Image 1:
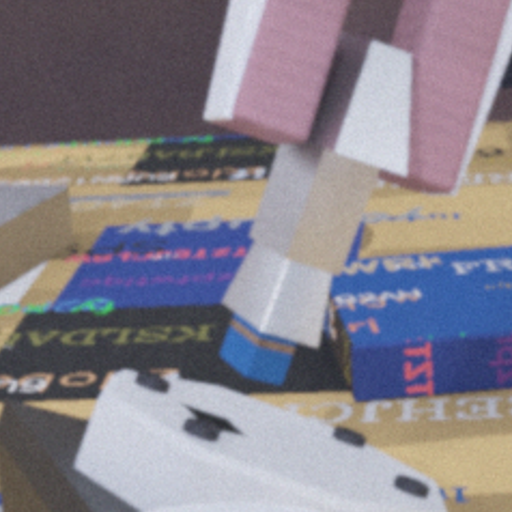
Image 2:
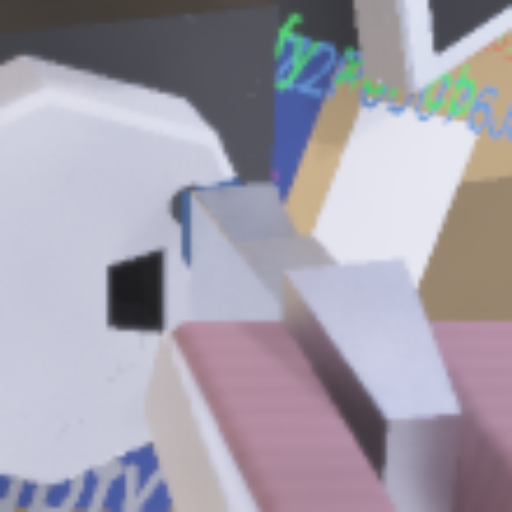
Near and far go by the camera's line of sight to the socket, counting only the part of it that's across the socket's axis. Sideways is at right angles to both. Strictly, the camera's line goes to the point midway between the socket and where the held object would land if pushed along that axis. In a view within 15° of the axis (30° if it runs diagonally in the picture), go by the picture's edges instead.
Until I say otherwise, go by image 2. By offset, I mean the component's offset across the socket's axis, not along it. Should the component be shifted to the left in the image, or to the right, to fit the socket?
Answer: It should be shifted to the left.
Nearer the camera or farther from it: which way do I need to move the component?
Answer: Farther from it.
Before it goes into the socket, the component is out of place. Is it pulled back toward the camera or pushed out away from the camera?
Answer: Pulled back
